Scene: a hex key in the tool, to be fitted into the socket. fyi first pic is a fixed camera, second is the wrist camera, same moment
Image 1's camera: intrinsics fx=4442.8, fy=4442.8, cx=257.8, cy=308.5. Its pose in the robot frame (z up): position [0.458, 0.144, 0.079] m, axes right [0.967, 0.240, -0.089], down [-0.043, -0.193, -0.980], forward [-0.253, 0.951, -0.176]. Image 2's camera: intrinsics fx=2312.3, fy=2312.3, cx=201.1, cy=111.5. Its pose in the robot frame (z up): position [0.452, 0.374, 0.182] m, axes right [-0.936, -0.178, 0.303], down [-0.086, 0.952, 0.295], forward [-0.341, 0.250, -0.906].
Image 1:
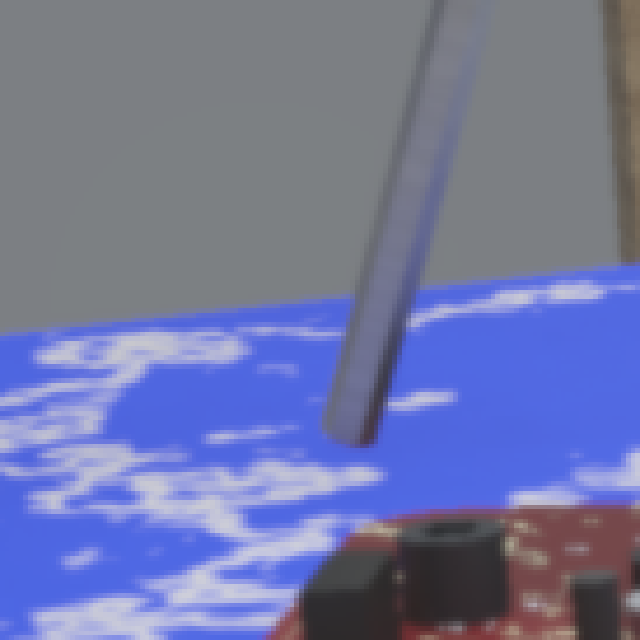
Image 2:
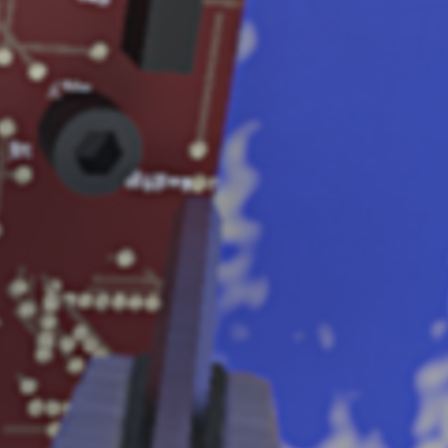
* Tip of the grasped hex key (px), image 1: (346, 439)
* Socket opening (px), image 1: (450, 529)
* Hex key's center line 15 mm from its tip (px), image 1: (403, 229)
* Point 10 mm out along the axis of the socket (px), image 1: (437, 382)
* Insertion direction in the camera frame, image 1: [0.09, 0.98, 0.18]
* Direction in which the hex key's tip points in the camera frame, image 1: [-0.25, 0.94, 0.24]
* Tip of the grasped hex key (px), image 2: (198, 216)
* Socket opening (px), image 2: (98, 152)
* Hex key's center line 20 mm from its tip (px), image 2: (187, 299)
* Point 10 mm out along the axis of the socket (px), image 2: (132, 193)
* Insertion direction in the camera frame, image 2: [-0.30, -0.30, 0.91]
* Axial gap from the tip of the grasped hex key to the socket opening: 6 mm
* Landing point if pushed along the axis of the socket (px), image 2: (176, 192)
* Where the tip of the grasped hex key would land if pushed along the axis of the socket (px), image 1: (353, 522)
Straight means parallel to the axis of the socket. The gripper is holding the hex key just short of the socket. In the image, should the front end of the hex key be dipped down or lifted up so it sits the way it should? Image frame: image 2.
up
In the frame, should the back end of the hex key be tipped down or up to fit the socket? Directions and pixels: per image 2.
down
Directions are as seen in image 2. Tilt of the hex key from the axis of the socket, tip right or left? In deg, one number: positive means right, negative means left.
20
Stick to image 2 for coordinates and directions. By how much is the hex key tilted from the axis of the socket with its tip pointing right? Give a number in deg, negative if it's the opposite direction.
20
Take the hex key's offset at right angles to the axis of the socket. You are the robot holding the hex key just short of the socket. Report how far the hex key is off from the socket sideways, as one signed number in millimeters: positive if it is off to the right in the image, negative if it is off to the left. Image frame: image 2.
+7 mm
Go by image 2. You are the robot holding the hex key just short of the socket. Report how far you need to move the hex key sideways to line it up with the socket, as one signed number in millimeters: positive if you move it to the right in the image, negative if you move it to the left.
-7 mm
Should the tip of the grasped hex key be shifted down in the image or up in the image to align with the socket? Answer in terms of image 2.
Up
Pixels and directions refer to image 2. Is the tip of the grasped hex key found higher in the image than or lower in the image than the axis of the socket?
Lower
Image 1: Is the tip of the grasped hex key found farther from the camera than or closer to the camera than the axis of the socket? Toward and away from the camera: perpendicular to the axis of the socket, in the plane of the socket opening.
Farther
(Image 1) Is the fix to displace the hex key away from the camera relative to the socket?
No
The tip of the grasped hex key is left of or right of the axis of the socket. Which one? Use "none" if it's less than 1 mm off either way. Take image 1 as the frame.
Left
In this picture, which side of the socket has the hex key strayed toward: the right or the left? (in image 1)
It has strayed toward the left.
